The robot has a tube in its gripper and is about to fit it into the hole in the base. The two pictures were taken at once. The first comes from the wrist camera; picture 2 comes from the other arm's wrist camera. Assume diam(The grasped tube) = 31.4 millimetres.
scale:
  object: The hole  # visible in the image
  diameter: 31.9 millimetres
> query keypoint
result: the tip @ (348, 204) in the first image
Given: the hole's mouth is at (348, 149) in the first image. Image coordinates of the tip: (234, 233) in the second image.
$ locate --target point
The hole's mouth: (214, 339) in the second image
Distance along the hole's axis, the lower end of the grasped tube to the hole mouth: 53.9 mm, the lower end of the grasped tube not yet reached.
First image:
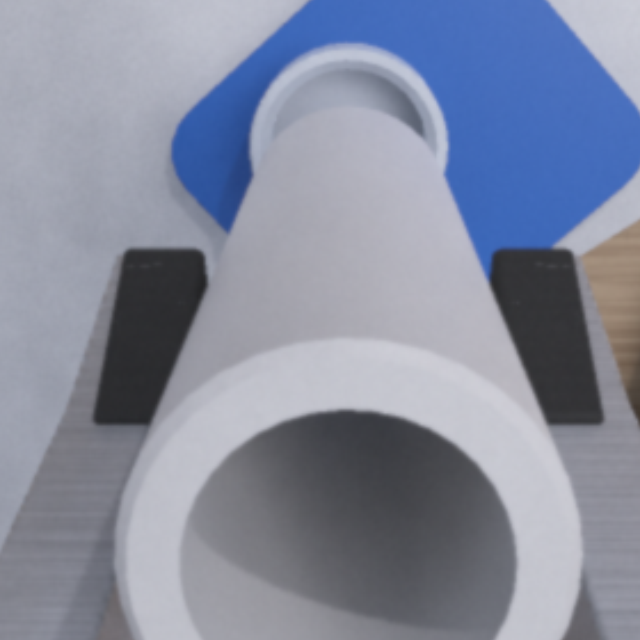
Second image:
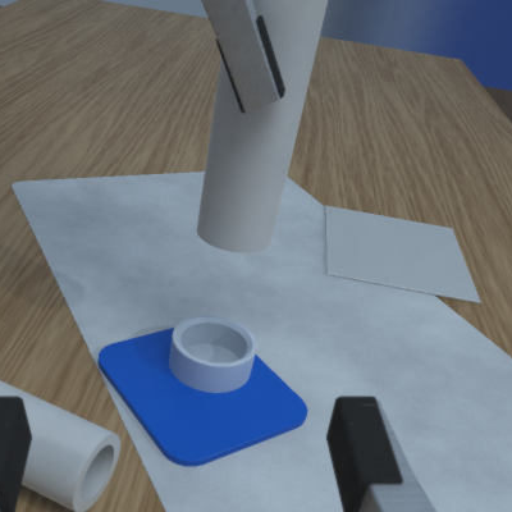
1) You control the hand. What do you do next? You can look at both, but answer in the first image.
It's lined up and straight, so slide it straight in.
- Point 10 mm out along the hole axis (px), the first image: (348, 157)
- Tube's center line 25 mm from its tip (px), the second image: (245, 174)
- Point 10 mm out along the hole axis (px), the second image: (218, 321)
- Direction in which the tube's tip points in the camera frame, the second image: [-0.11, 0.75, 0.65]
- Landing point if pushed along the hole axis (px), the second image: (214, 339)
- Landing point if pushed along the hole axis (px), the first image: (348, 149)
